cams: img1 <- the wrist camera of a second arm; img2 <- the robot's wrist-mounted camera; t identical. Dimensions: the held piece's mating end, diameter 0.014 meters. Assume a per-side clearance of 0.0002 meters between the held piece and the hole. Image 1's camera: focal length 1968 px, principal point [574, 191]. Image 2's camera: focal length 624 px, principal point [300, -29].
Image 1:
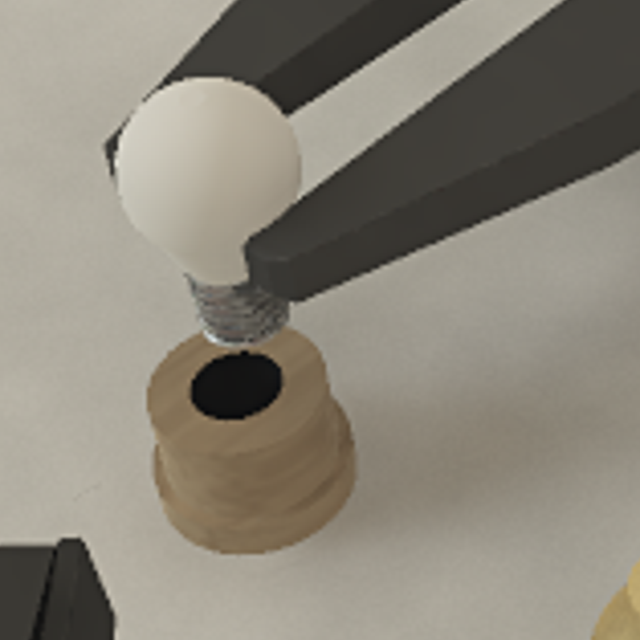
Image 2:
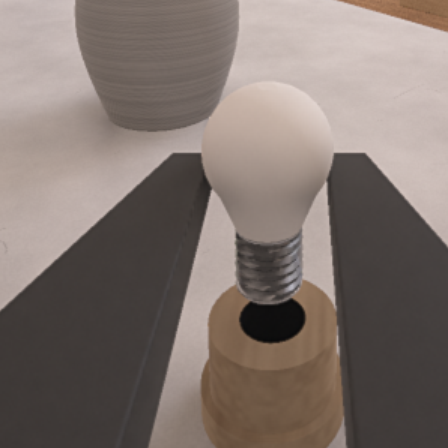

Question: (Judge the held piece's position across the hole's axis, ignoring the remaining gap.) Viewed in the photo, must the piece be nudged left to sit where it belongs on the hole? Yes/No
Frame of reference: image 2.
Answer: No
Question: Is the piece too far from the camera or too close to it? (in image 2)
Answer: Too close to the camera, by 4.0 mm.
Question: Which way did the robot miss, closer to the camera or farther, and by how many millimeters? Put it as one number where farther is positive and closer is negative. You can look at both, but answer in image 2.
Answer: -4.0 mm
